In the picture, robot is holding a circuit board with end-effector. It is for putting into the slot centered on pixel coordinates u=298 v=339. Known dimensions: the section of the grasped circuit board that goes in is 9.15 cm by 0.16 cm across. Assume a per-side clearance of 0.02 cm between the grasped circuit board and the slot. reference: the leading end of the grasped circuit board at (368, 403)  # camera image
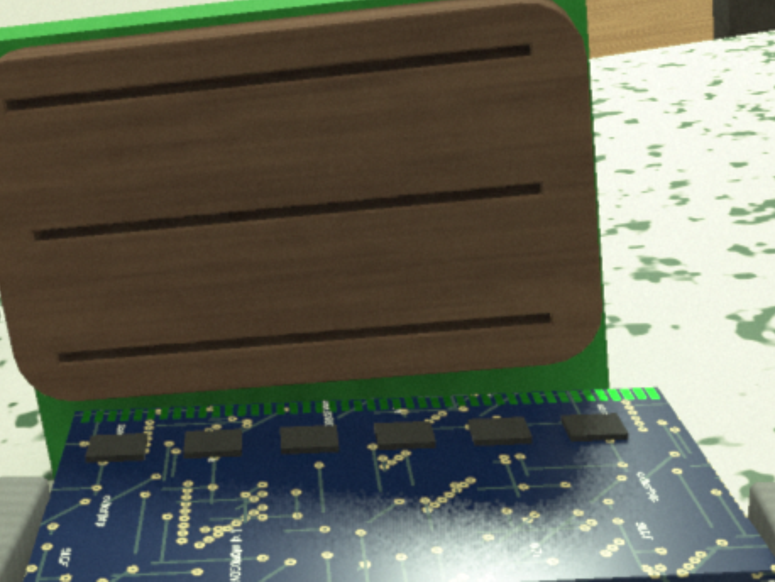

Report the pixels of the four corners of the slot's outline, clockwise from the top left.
(67, 353), (539, 315), (540, 324), (69, 363)
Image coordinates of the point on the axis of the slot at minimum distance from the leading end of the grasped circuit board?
(280, 428)
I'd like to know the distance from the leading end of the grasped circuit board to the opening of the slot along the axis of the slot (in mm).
32.5 mm
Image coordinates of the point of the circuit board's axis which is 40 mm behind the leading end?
(395, 551)
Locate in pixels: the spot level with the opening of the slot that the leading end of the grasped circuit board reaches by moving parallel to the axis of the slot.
(374, 317)
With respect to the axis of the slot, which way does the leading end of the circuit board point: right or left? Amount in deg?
Left, 7°
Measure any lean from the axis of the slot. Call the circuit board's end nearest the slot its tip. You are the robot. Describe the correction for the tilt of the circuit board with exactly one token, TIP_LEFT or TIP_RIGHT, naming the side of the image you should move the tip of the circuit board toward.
TIP_RIGHT
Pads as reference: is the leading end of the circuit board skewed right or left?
Left
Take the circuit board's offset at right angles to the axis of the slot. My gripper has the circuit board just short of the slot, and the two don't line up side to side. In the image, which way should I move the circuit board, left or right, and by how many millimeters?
Left, 13.2 mm
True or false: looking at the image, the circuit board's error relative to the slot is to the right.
True
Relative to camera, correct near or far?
Far
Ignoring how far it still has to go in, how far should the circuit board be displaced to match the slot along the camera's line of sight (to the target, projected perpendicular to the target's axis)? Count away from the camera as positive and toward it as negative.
+6.7 mm
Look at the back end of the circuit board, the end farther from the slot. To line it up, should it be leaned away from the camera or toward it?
Away
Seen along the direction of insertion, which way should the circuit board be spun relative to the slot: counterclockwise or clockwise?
It should be spun counterclockwise.
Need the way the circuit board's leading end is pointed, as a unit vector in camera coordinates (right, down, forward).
[-0.03, -0.29, 0.96]
